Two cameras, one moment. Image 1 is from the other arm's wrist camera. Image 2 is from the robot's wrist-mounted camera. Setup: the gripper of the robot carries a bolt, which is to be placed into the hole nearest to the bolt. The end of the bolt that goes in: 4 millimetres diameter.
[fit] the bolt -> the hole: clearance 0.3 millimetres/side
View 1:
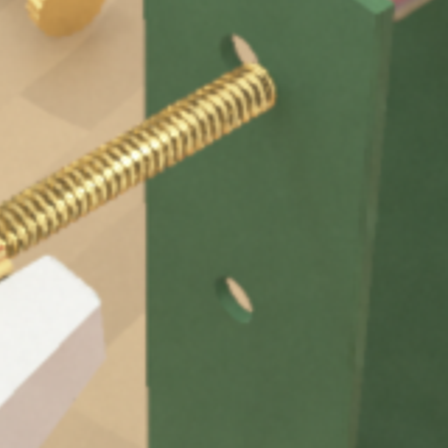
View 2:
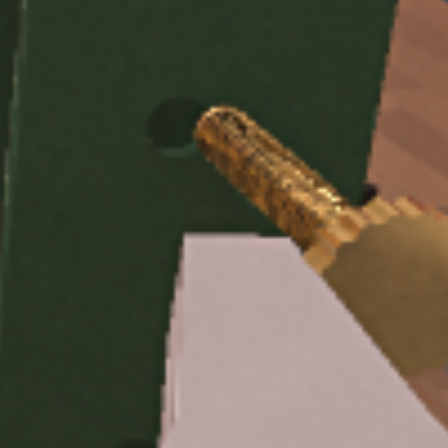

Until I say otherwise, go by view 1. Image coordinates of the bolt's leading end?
(259, 84)
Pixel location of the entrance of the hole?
(240, 60)
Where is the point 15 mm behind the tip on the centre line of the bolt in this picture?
(116, 167)
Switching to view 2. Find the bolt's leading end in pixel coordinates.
(221, 131)
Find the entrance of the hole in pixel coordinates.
(178, 127)
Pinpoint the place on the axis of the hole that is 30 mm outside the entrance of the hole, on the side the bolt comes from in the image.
(305, 331)
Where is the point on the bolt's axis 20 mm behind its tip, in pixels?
(323, 224)
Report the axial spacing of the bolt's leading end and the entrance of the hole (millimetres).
0.6
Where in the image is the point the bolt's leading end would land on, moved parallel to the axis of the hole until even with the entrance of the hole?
(219, 128)
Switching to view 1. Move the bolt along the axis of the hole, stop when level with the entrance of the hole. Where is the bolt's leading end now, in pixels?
(265, 80)
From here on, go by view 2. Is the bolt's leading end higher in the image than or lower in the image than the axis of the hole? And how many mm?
0.1 mm lower
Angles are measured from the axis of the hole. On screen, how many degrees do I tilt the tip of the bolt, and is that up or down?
6°, up
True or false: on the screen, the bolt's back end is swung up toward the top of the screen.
True
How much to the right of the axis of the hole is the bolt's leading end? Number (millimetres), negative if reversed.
+2.9
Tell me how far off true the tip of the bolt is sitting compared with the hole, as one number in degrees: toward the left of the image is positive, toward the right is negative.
2°
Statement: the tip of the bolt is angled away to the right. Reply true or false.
false
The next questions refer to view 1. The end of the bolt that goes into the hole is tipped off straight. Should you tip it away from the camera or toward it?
toward
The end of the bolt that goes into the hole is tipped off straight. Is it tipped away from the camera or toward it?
away
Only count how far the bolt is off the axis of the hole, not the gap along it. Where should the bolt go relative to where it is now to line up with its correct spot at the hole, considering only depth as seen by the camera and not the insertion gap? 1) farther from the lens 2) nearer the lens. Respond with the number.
1
